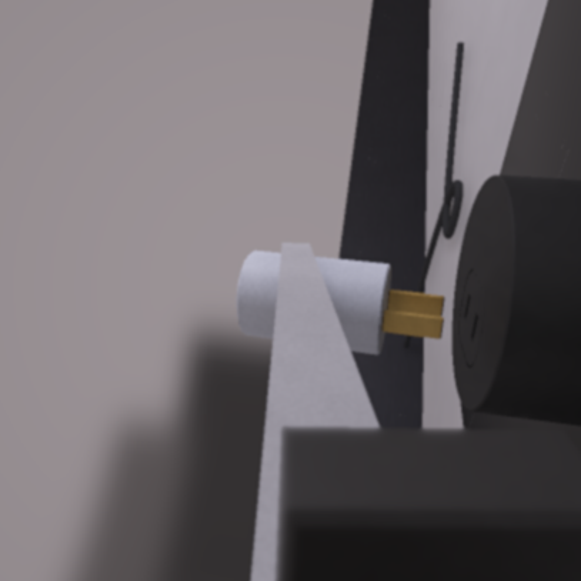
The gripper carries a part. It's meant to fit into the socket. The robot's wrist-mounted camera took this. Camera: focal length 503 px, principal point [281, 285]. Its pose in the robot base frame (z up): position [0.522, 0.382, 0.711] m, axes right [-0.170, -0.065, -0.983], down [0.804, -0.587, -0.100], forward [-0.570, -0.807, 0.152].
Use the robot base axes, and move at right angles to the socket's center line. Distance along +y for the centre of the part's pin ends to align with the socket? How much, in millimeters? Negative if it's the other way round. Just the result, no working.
-1.2

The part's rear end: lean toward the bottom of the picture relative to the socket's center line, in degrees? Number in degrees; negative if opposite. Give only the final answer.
-1

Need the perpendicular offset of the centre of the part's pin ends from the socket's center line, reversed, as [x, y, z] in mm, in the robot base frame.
[-1.8, -1.2, 0.0]

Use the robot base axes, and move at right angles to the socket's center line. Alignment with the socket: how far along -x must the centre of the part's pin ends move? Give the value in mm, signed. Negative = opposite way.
+1.8

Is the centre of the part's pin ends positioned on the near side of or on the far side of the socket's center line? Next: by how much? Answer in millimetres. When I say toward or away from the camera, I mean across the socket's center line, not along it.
Near side, 2.0 mm

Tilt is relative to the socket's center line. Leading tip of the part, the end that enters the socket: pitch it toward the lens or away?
Away

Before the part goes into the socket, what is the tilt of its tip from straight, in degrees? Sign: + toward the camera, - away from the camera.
+7°

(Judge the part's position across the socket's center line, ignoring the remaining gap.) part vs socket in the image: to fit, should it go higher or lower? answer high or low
high
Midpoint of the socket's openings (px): [470, 317]
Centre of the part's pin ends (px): [443, 317]
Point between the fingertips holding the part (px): [293, 292]
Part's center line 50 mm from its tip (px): [275, 295]
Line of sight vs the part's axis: 88 deg
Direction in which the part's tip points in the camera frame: [0.96, 0.11, -0.27]
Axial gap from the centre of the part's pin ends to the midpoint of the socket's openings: 7.8 mm
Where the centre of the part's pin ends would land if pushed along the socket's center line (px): [471, 320]
